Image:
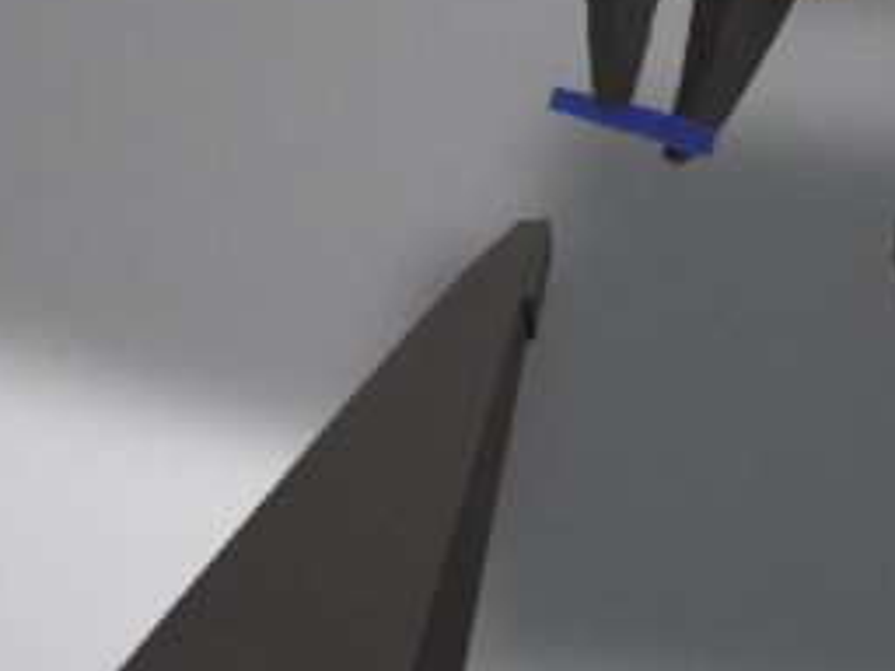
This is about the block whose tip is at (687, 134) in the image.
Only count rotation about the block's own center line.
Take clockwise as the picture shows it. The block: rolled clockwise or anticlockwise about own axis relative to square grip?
anticlockwise

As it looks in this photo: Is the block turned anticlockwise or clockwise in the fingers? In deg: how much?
anticlockwise, 16.8°

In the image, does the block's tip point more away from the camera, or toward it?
toward

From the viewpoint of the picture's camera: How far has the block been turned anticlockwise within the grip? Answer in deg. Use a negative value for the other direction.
16.8
